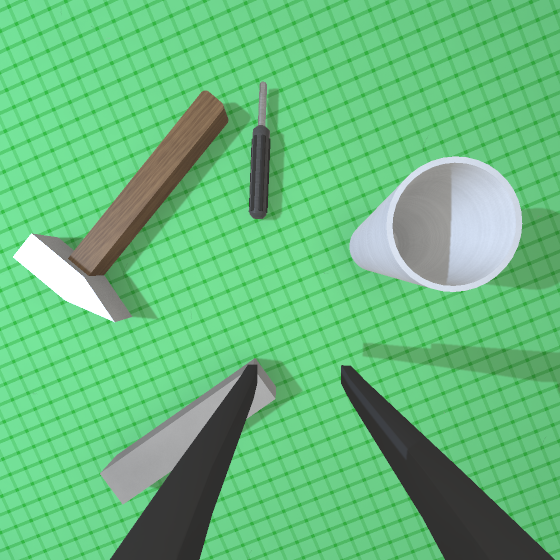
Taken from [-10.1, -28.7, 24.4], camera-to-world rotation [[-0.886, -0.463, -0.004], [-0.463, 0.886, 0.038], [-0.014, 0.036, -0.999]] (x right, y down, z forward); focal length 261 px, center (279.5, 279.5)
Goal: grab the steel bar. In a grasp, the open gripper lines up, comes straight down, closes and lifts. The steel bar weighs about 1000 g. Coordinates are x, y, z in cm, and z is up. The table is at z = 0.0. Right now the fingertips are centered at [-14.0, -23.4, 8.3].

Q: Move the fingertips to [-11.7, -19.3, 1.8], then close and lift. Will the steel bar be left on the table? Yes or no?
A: Yes

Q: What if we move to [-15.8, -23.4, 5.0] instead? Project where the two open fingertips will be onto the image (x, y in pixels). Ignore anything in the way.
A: [283, 367] and [353, 368]

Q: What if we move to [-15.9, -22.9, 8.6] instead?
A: [280, 397] and [365, 398]

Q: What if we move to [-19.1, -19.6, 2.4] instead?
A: [297, 412] and [358, 413]
